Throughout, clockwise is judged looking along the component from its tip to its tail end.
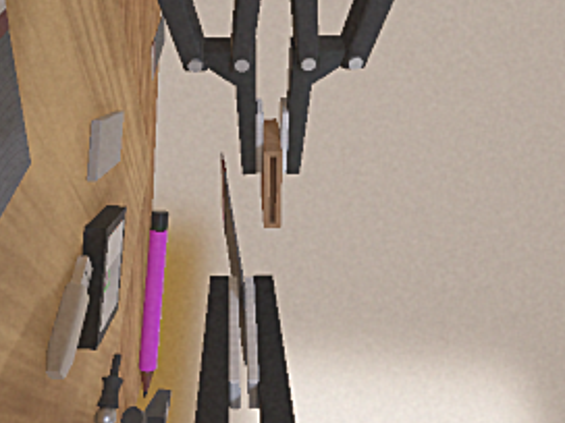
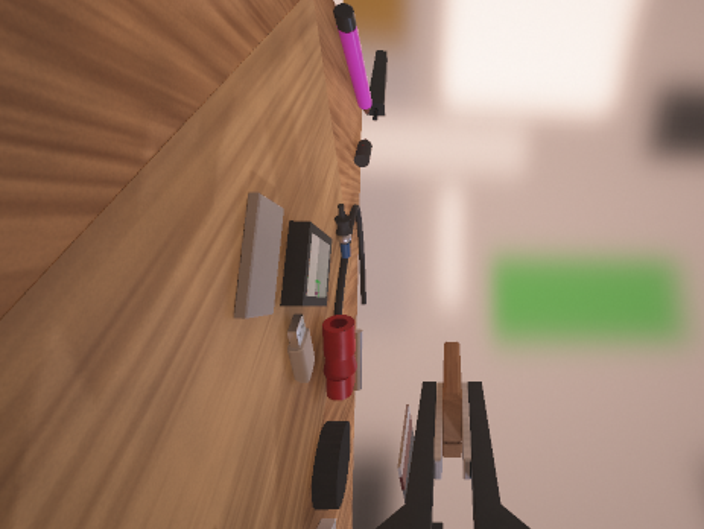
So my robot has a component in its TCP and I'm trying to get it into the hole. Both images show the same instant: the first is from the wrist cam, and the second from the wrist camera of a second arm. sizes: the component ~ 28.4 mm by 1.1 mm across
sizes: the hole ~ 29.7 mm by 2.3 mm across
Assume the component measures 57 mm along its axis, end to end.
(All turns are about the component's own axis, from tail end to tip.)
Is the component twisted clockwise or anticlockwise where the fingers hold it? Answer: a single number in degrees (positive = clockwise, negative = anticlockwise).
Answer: -0.2
